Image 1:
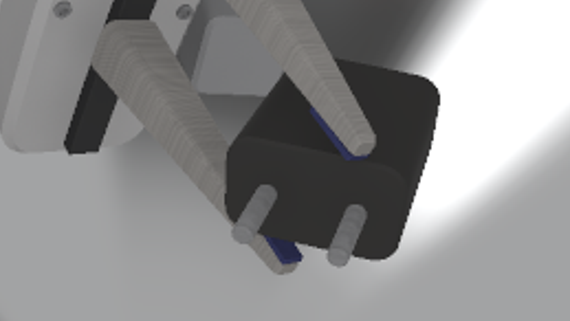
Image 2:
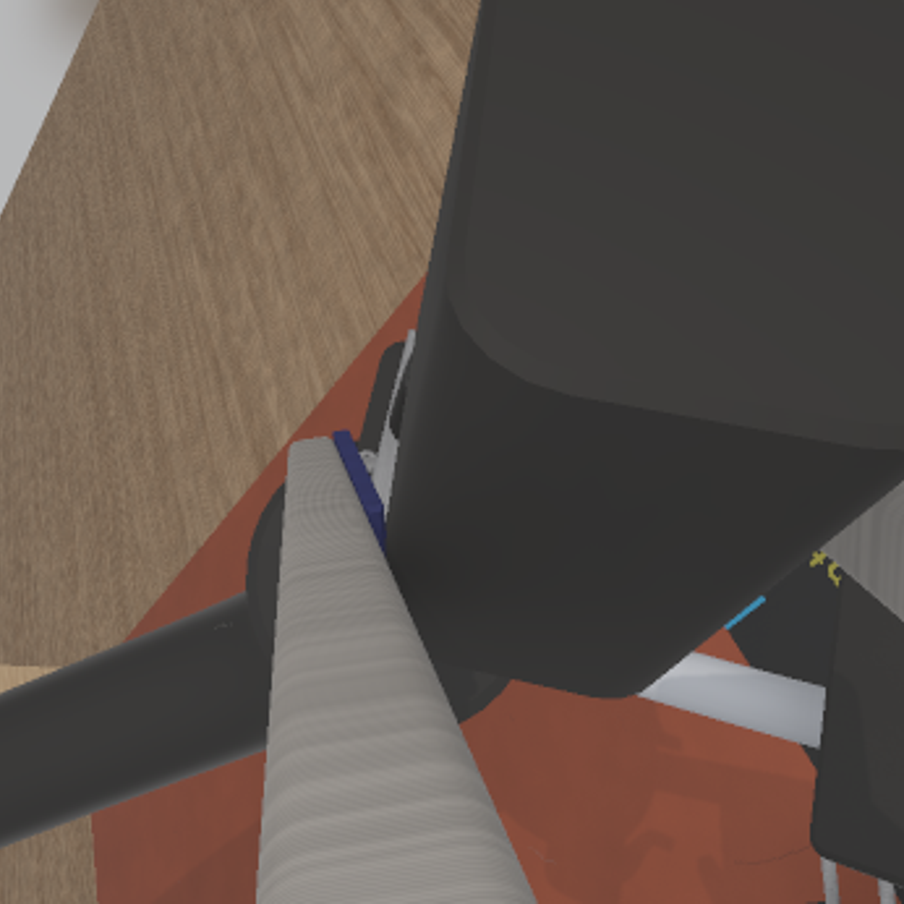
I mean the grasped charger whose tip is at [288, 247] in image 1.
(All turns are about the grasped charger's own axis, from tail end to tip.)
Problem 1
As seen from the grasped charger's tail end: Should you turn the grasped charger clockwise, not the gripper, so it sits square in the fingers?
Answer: No
